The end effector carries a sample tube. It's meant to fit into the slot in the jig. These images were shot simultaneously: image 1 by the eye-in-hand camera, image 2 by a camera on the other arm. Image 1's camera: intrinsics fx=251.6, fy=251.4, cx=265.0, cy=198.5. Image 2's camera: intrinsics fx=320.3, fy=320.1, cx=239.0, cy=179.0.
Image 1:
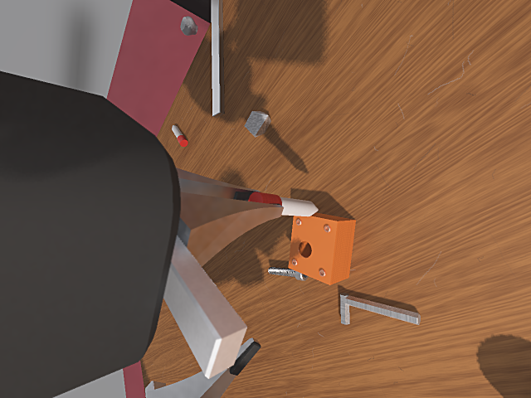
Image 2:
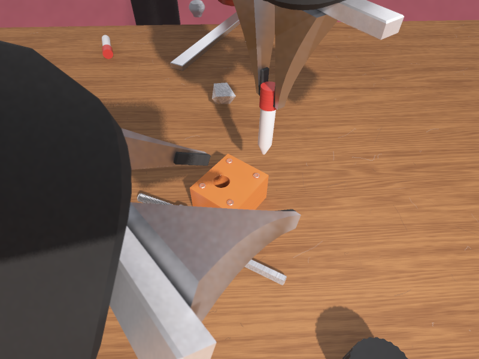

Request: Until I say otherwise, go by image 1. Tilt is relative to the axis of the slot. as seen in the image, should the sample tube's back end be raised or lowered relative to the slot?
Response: it should be lowered.
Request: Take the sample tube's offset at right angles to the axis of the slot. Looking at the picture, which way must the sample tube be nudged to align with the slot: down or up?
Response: Down
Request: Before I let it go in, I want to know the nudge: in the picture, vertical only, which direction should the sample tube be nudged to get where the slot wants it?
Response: Down
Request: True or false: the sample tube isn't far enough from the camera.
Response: True
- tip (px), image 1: (316, 209)
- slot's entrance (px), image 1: (304, 249)
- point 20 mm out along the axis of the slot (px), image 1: (283, 253)
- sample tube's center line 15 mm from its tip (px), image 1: (299, 207)
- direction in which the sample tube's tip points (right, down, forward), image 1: [0.73, 0.09, 0.68]
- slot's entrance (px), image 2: (221, 181)
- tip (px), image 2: (263, 153)
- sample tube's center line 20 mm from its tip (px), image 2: (266, 127)
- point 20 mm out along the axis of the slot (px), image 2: (220, 157)
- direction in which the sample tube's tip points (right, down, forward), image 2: [-0.02, 0.71, 0.70]
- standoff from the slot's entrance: 9.8 mm
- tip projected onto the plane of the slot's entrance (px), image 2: (262, 164)
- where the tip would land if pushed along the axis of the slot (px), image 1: (326, 209)
